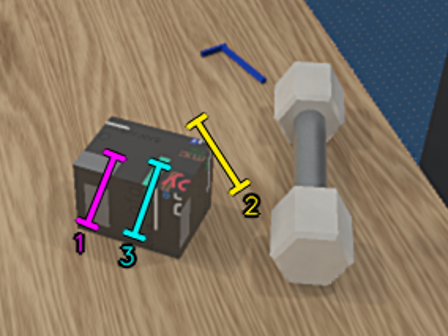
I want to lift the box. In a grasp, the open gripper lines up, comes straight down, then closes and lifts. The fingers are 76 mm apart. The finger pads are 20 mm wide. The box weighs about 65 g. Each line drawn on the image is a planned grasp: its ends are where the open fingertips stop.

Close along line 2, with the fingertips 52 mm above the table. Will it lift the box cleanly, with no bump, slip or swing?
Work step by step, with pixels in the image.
Open fingertips: [196, 121] and [239, 187]
Way in: clear.
The fingers overlap it by 6 mm from their tips.
They meet a corner or a slope.
That's too steep for friction to hold.
Answer: No.
